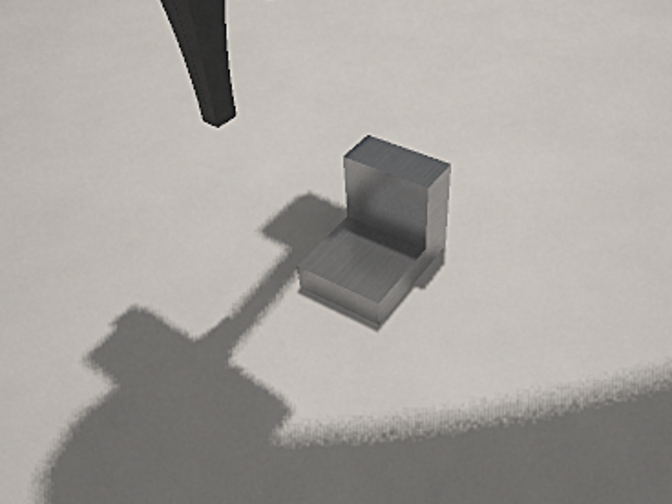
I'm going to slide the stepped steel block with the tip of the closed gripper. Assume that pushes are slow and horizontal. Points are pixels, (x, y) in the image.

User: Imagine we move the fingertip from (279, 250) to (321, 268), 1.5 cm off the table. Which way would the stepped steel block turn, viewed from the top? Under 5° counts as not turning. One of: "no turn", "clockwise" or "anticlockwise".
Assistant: anticlockwise

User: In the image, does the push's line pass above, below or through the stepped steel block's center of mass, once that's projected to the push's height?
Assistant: Below it

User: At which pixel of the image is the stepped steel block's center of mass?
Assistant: (384, 226)

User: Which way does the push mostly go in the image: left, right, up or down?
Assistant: right
